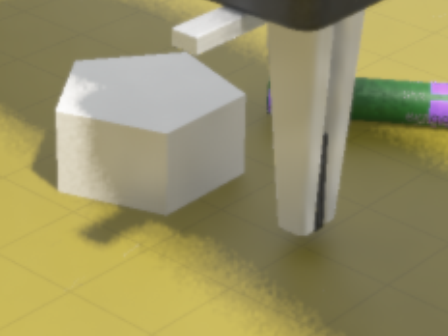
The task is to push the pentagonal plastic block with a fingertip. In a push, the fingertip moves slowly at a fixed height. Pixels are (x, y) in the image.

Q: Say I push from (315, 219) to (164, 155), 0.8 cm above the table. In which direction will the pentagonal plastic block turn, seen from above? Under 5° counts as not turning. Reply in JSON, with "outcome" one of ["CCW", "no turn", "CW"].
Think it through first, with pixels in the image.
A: In the image, it goes mostly left.
The center of mass is at (146, 129). Projected to the push's height, it's at (146, 147).
The push's line passes through the center of mass.
Pushing left, through the center of mass, slides it with almost no turn.
Answer: {"outcome": "no turn"}
